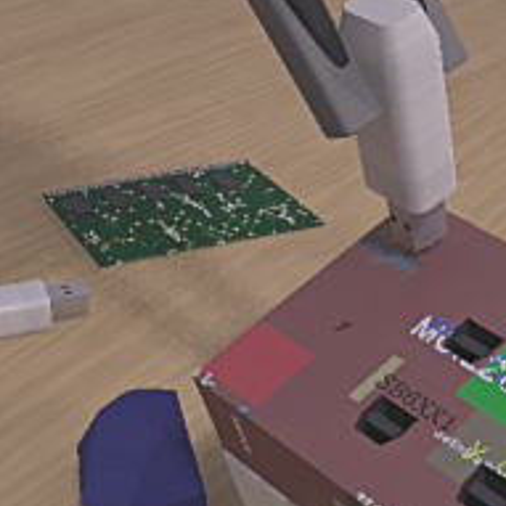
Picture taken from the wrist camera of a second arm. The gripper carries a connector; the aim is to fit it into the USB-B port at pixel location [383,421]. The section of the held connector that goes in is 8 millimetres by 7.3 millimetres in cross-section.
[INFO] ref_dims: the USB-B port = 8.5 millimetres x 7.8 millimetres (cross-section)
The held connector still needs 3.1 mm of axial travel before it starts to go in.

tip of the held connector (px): [418, 234]
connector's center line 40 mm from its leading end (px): [389, 54]
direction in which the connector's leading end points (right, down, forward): [0.20, 0.52, 0.83]
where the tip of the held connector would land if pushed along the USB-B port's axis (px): [420, 246]
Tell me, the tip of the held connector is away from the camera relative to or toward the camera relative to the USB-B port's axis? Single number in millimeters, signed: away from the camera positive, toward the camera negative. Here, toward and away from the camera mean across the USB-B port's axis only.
39.0
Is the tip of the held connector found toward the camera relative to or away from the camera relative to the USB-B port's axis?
away
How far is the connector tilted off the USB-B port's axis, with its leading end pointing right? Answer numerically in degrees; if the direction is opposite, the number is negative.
-1
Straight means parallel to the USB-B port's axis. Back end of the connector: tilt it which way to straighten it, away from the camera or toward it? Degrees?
Away from the camera, 2°
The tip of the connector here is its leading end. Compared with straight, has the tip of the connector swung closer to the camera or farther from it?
farther
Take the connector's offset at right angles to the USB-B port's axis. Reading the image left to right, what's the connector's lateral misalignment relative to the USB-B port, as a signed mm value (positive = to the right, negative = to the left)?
+12.0 mm
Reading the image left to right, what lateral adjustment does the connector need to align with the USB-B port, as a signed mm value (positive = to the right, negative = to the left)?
-12.0 mm
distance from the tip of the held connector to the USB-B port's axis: 40.8 mm
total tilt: 3°
